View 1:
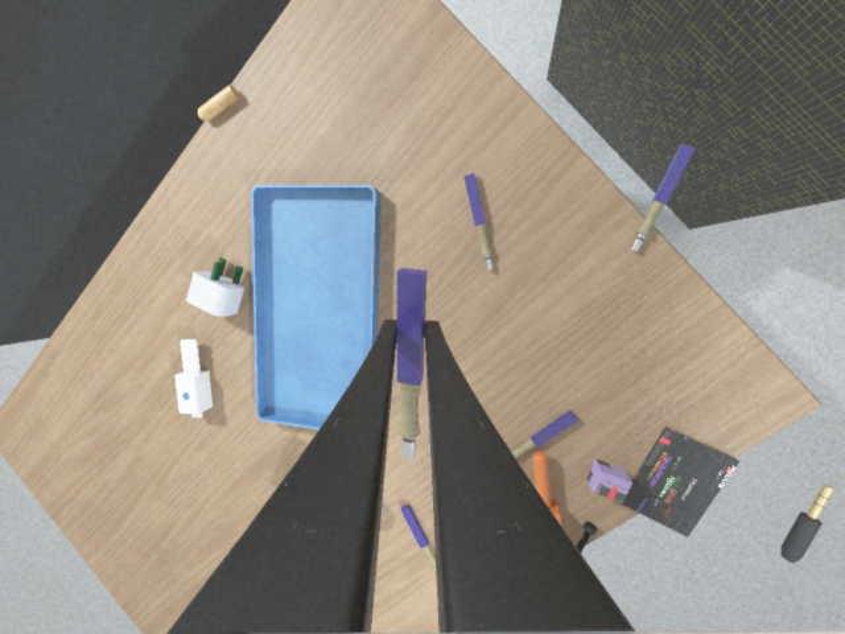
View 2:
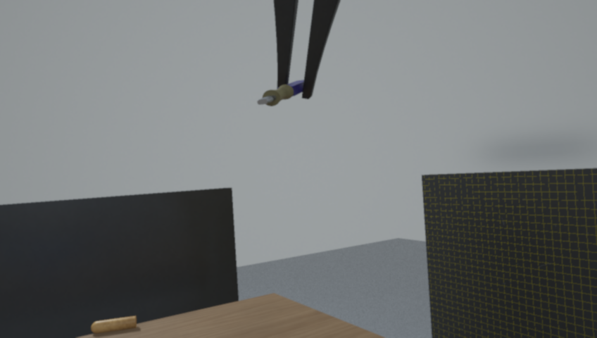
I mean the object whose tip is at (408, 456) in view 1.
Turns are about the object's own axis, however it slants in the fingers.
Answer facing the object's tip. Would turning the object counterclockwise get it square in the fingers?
no

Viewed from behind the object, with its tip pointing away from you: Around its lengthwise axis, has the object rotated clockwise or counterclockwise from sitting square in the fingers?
clockwise
